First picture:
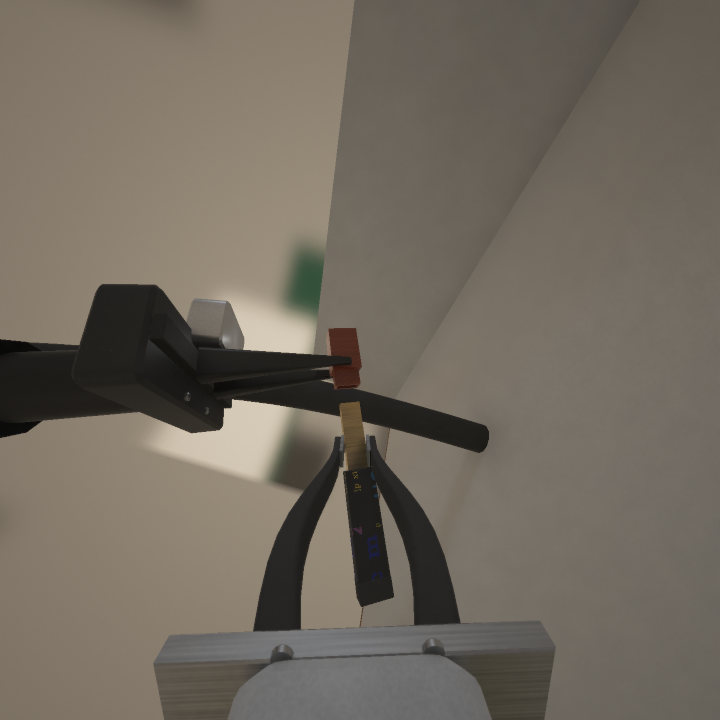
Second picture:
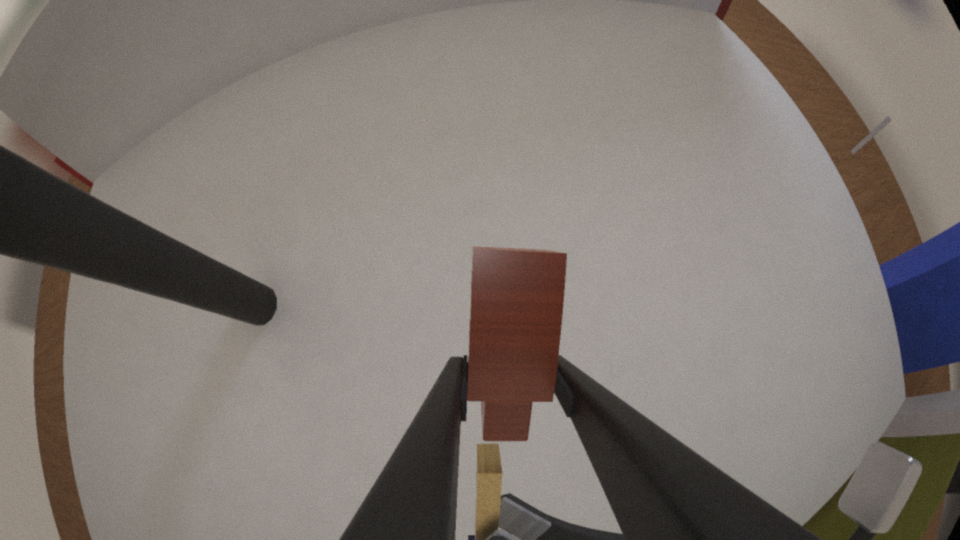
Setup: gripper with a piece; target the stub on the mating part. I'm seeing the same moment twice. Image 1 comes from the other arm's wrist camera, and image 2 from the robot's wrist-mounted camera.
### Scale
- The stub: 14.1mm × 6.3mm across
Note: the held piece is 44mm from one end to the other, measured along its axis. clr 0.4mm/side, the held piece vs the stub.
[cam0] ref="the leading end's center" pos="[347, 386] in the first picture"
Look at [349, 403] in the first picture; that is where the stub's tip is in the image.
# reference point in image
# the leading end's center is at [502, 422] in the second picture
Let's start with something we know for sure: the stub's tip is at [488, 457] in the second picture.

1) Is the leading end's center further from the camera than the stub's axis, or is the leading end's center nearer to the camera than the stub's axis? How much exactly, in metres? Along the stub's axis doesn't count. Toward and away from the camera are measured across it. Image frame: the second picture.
0.0001 m nearer
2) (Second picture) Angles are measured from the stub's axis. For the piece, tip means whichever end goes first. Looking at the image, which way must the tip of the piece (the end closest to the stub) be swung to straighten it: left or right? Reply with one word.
right
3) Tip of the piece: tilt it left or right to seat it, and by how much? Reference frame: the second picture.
Right by 2°
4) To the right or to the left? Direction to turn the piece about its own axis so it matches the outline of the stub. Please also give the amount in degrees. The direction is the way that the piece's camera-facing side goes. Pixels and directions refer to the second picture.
0°
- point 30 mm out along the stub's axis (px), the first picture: [344, 365]
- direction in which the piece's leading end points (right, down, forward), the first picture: [0.14, 0.93, -0.35]
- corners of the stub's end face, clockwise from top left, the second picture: [476, 443], [498, 443], [502, 473], [477, 473]
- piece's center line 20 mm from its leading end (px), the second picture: [508, 350]
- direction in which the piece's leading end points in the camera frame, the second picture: [-0.04, 0.99, 0.10]
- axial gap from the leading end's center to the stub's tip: 0.0118 m
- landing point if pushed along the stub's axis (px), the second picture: [500, 458]
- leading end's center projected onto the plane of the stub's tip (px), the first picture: [349, 402]
